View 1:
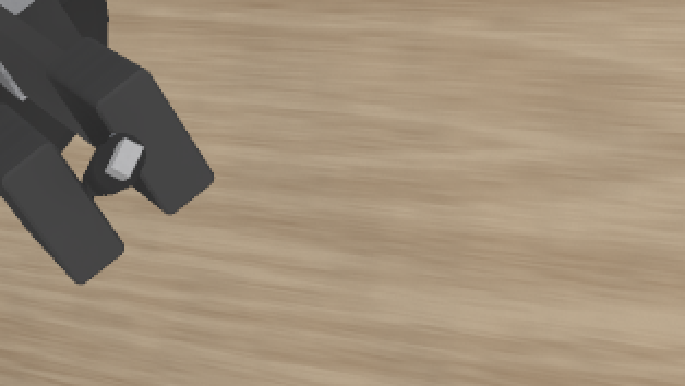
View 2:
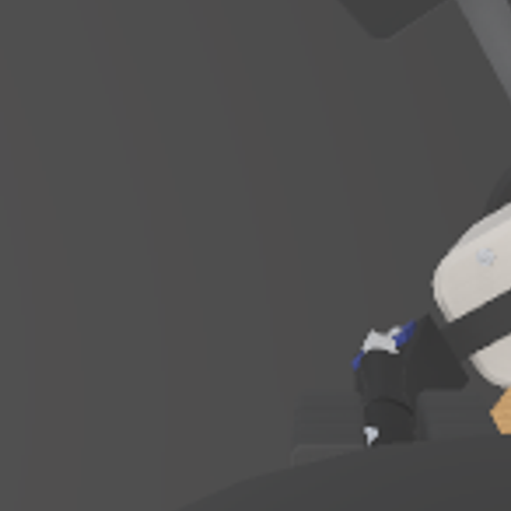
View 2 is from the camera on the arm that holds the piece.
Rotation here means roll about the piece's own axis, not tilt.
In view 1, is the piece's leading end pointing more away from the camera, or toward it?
Toward

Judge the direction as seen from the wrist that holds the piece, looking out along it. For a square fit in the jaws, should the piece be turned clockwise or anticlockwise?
Anticlockwise

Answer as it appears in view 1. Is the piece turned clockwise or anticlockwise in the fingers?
Anticlockwise

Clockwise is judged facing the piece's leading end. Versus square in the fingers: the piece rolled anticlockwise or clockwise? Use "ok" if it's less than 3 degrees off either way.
Anticlockwise
